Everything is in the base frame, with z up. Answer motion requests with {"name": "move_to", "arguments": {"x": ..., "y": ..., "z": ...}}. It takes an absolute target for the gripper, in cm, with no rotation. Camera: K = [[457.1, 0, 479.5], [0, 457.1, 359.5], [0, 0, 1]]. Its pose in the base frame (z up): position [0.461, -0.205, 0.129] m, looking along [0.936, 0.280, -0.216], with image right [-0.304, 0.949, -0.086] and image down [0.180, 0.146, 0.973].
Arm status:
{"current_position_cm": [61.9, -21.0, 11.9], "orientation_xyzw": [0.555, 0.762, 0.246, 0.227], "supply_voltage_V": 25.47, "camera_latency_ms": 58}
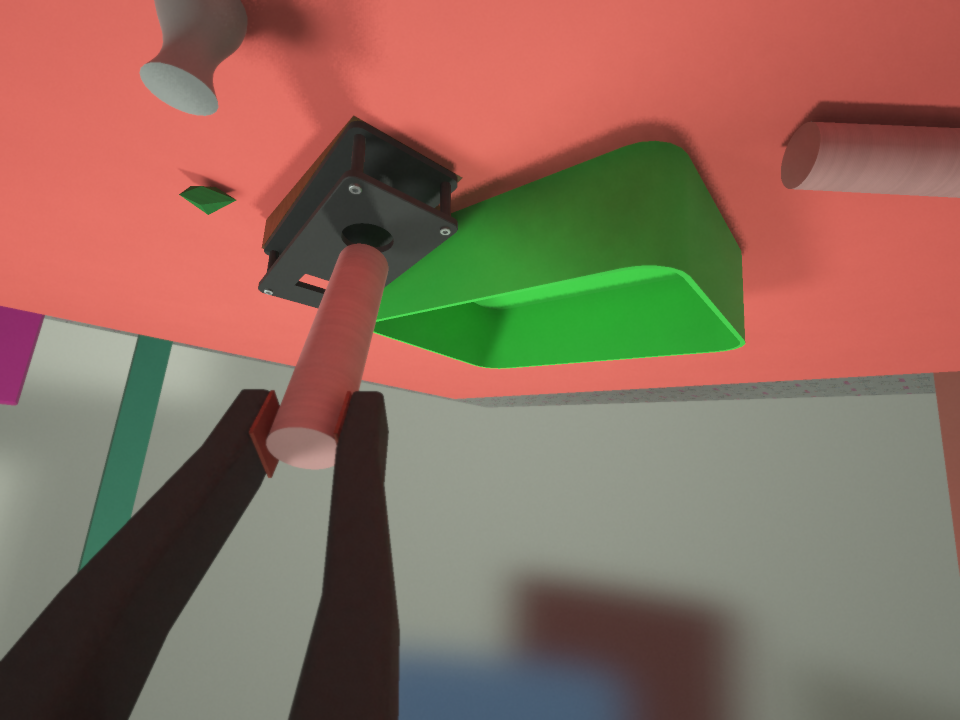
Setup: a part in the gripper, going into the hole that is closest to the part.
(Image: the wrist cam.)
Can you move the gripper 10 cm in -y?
{"name": "move_to", "arguments": {"x": 61.9, "y": -31.0, "z": 11.9}}

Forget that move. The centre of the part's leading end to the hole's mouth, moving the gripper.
{"name": "move_to", "arguments": {"x": 62.1, "y": -21.0, "z": 10.5}}
